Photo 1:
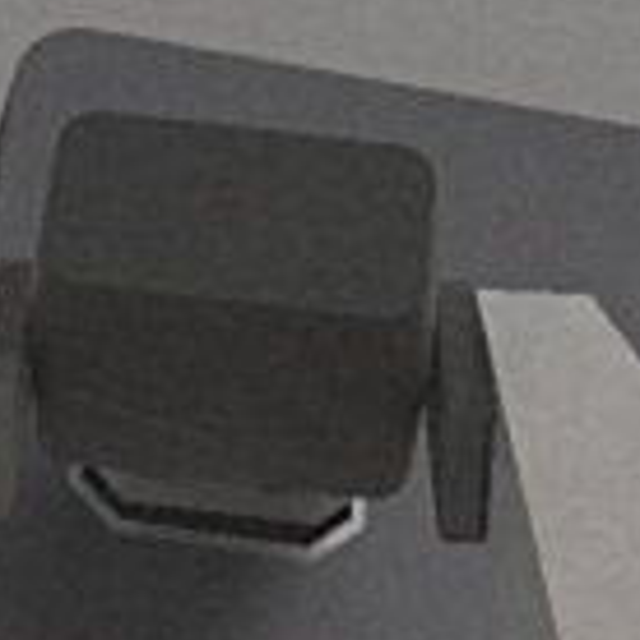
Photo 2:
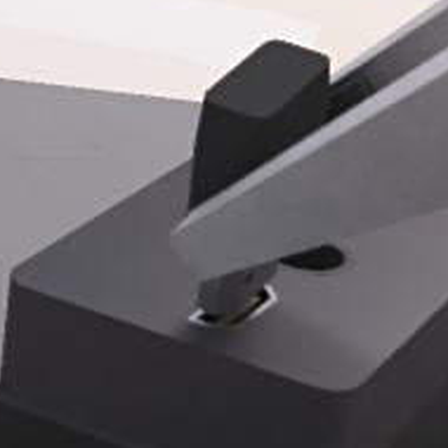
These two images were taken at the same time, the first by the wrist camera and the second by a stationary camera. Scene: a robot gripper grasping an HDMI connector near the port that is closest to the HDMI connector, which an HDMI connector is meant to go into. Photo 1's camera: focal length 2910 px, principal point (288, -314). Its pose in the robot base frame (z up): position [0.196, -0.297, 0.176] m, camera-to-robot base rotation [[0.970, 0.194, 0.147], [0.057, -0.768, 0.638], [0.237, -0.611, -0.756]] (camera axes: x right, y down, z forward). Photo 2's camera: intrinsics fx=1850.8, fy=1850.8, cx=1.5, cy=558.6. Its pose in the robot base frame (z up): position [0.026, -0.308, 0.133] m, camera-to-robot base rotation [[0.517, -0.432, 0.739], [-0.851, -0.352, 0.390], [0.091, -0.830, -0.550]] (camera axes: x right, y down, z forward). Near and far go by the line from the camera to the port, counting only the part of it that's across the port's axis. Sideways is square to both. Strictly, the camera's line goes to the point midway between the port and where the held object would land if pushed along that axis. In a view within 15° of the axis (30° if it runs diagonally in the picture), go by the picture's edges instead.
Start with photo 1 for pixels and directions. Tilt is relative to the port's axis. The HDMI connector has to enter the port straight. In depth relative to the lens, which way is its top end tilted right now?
Toward the lens
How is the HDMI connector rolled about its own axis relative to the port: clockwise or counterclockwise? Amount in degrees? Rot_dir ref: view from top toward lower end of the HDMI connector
Clockwise, 3°
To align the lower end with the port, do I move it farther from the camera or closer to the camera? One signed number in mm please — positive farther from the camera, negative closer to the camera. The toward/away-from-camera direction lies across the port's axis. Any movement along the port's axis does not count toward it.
+0.1
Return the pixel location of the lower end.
(226, 472)
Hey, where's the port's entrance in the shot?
(217, 490)
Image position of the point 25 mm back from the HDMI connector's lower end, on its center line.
(237, 250)
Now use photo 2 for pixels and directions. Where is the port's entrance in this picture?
(237, 305)
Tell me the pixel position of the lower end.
(241, 288)
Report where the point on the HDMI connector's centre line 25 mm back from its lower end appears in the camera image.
(264, 107)
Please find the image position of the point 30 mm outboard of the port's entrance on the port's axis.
(280, 67)
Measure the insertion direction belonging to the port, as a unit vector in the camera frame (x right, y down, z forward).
[-0.09, 0.83, 0.55]
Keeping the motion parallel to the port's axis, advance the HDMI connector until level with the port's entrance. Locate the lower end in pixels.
(237, 305)
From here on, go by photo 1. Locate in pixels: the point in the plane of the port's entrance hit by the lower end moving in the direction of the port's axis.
(216, 490)
